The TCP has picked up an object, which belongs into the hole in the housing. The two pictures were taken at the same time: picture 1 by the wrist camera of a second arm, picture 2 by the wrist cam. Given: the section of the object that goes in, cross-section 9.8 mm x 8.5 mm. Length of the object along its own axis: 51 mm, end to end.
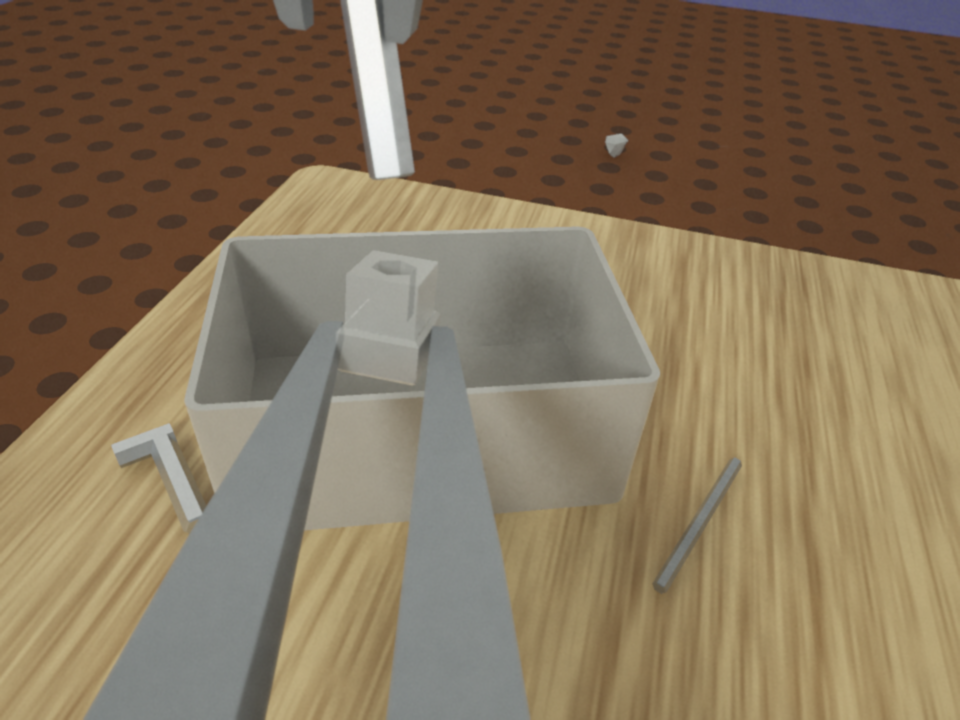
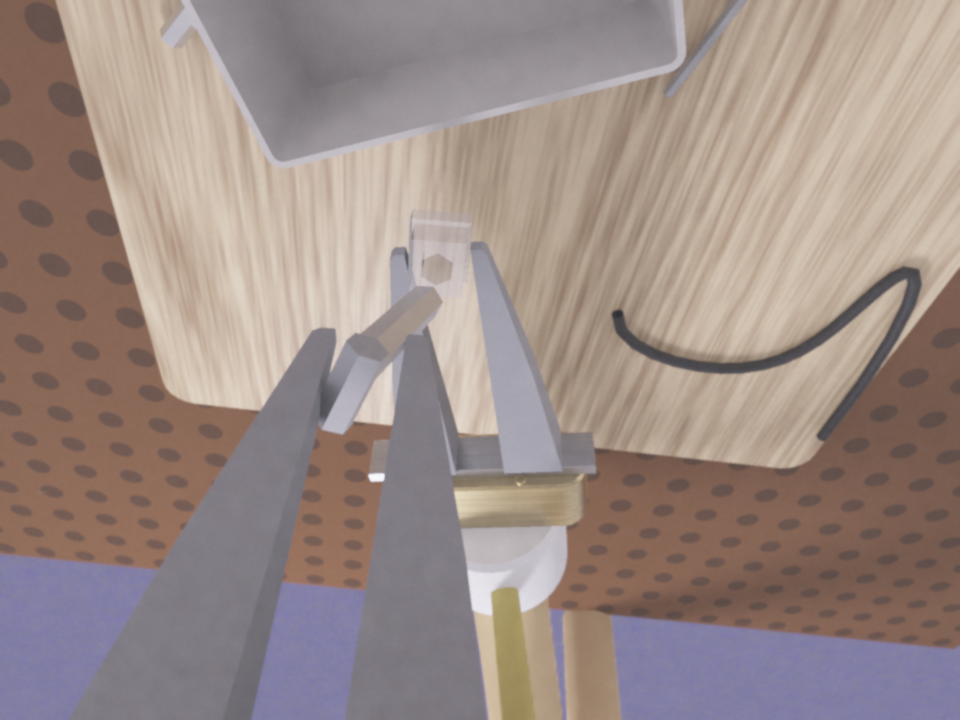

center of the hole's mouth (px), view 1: [394, 267]
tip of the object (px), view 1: [392, 177]
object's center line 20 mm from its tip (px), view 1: [376, 77]
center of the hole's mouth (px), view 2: [436, 269]
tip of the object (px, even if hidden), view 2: [426, 300]
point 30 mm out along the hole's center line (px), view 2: [429, 314]
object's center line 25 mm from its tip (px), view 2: [393, 331]
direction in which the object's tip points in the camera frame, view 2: [0.24, -0.37, 0.90]
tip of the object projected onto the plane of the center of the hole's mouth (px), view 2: [431, 271]
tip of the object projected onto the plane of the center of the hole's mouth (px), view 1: [387, 267]
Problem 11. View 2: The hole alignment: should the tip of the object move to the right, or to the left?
right
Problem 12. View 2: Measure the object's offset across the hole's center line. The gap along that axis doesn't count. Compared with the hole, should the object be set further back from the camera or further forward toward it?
Further forward
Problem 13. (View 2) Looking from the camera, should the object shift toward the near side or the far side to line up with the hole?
Near side
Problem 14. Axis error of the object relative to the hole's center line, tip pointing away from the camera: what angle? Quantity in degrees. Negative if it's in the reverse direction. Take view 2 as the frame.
4.7
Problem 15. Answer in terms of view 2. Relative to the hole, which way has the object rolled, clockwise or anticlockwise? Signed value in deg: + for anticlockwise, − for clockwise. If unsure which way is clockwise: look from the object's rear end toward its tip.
-22.6
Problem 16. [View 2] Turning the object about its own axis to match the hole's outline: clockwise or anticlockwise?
anticlockwise
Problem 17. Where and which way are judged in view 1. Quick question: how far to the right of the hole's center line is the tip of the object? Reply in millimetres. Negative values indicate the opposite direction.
-2
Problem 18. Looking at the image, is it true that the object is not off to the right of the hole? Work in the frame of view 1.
Yes
